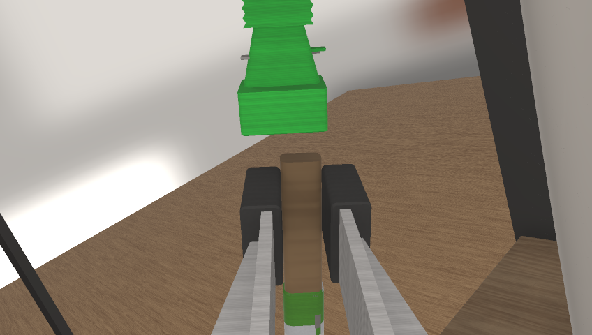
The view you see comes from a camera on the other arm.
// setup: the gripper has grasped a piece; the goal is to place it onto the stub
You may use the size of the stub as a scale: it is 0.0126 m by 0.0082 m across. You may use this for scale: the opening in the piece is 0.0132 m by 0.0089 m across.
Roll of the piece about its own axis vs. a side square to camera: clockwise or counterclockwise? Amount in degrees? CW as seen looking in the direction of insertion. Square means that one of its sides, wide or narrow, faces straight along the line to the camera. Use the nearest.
0°
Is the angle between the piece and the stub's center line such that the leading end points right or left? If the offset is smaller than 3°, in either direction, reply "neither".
neither
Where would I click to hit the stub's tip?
[300, 157]
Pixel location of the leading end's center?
[284, 124]
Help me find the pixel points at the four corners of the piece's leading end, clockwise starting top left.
[245, 117], [322, 113], [328, 131], [240, 136]
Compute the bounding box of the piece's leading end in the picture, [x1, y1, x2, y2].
[240, 113, 328, 136]
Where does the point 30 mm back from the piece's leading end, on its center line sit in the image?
[278, 18]
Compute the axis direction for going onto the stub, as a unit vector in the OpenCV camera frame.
[0.02, 0.93, 0.36]
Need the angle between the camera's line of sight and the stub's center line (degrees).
70°
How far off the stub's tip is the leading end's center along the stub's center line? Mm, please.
10.5 mm
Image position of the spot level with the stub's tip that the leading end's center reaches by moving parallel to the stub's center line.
[285, 157]
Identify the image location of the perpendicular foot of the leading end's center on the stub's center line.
[299, 123]
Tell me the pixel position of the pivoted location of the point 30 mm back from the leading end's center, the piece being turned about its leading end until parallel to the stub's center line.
[280, 18]
